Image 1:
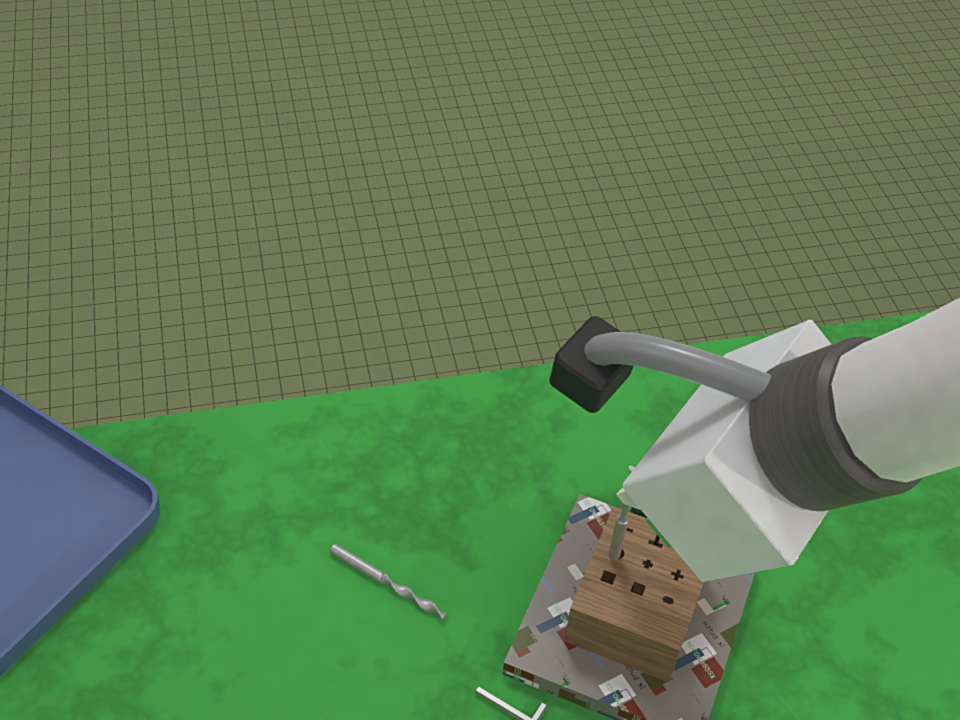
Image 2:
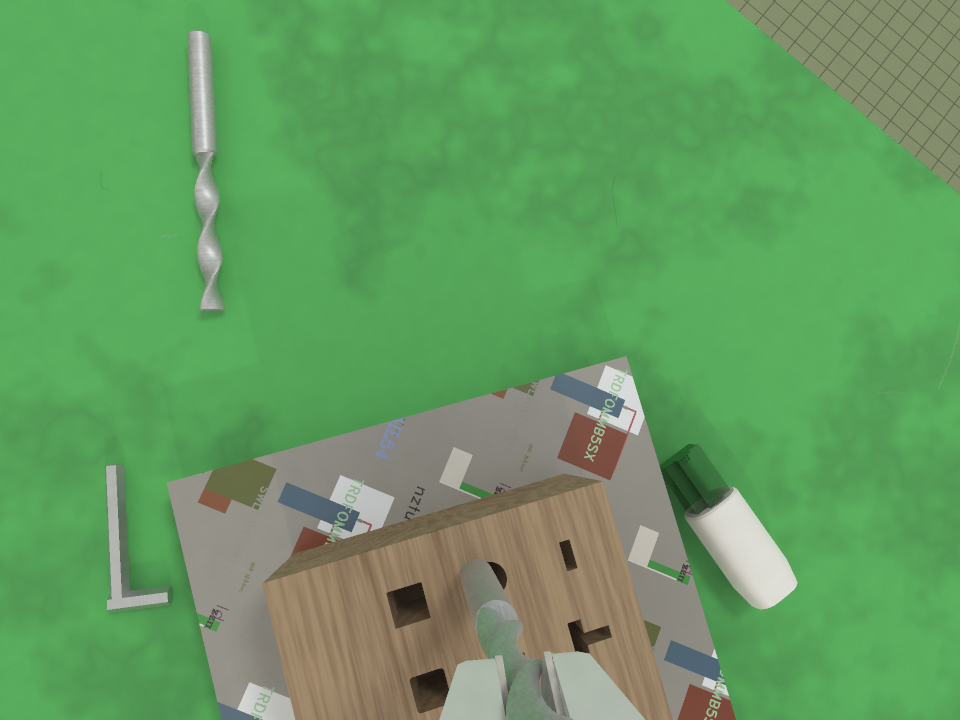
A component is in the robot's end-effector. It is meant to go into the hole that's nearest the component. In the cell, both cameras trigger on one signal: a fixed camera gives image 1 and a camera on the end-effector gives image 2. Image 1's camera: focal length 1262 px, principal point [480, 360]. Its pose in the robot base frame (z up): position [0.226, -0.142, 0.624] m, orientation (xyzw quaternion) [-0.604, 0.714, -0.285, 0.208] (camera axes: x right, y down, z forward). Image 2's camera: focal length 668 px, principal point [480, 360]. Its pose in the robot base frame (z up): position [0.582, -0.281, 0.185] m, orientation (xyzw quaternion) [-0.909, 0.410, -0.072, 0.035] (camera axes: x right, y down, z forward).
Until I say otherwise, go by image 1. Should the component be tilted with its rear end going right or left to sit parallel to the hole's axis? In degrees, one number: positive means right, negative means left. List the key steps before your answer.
Leading end at [614, 554]
30 mm back along its center line: [621, 524]
If it were straight, that would be at [621, 523]
The difference has a component of 0.0 px left
At about 1.94 px/mm, that's 0.0 / 1.94 = 0.0 mm
Its rear end leans asin(0.0 / 30) = 0° that way
Answer: 0

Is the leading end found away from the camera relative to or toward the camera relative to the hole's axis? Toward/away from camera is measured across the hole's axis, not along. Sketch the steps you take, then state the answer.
Image 1: leading end at [614, 554], hole at [618, 553]
Image 2: leading end at [476, 575], hole at [489, 579]
Let g be the gap along the axis, d the offset away from image 1's camera, and s the offset to the right in image 1
s ≈ -1.9 mm
In image 1 it looks -1.5 mm out along the axis: 0.56 g + 0.83 d = -1.5
In image 2 it looks -1.7 mm across the axis (right is positive): 0.99 d - 0.13 s = -1.7
Solving: g = 0.2 mm, d = -2.0 mm
Answer: Toward

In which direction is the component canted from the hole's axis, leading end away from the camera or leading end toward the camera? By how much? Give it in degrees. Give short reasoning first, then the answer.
Leading end at [614, 554]
30 mm back along its center line: [621, 524]
If it were straight, that would be at [621, 523]
The difference has a component of 0.7 px toward the camera
At about 1.58 px/mm, that's 0.7 / 1.58 = 0.4 mm
Its rear end leans asin(0.4 / 30) = 1° that way, so its leading end points away from the camera
Answer: Away, 1°

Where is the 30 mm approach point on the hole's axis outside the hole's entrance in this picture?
[625, 521]

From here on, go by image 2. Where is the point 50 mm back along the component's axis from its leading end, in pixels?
[510, 655]

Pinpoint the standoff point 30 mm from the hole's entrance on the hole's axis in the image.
[512, 619]

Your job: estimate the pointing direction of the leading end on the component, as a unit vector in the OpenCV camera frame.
[-0.09, 0.12, 0.99]

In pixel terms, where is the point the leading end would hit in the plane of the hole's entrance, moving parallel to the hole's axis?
[476, 574]

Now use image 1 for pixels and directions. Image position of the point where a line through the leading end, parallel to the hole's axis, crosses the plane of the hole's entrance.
[614, 555]

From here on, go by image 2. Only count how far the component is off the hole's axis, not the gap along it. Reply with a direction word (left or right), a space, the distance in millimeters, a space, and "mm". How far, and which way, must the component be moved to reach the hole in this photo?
right 2.6 mm
